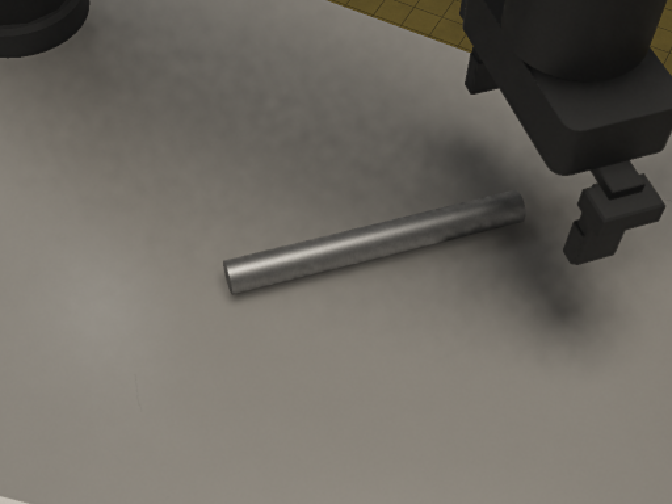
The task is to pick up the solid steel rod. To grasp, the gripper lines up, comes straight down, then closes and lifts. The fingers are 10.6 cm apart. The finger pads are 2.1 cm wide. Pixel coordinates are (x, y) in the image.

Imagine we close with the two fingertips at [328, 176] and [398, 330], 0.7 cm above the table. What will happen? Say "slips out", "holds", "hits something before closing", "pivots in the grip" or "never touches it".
holds
